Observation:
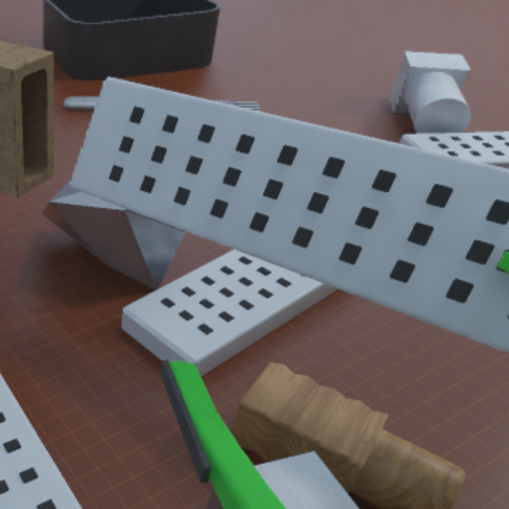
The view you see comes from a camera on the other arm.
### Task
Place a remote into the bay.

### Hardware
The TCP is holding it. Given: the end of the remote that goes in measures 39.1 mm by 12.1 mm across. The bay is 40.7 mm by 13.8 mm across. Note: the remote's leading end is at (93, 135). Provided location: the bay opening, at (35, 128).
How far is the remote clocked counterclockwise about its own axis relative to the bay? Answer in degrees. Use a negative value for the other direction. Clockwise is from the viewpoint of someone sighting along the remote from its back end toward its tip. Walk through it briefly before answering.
Across its tip, its midline runs from (76, 184) to (110, 83)
Matched to the bay, that would run from (91, 180) to (95, 84)
So it's rolled about 30° clockwise
Answer: -30

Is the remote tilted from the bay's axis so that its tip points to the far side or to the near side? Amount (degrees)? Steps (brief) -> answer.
Tip at (93, 135)
50 mm back along its center line: (228, 176)
If it were straight, that would be at (228, 176)
The difference has a component of 0.0 px to the far side
At about 1.11 px/mm, that's 0.0 / 1.11 = 0.0 mm
Its back end leans asin(0.0 / 50) = 0° that way
Answer: 0°

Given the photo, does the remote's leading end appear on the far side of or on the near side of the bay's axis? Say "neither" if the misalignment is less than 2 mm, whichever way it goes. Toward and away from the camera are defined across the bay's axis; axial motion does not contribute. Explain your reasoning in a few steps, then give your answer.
Tip at (93, 135), bay at (35, 128)
Gap along the axis ≈ 19.4 mm
Pushed straight in, it lands at (50, 122)
Its miss has a component of 12.5 px to the far side
Scale that way ≈ 1.62 px/mm
Offset = 12.5 / 1.62 = 7.7 mm
Answer: Far side

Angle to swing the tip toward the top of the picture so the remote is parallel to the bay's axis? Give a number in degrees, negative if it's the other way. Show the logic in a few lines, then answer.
Tip at (93, 135)
50 mm back along its center line: (228, 176)
If it were straight, that would be at (228, 176)
The difference has a component of 0.0 px toward the bottom of the picture
At about 3.43 px/mm, that's 0.0 / 3.43 = 0.0 mm
Its back end leans asin(0.0 / 50) = 0° that way
Answer: 0

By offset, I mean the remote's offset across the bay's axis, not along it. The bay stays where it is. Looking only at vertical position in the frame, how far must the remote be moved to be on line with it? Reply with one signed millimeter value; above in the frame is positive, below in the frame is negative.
-3.7 mm

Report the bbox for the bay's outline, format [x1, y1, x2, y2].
[20, 66, 47, 185]

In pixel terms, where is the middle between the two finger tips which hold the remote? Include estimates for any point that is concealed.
(498, 259)
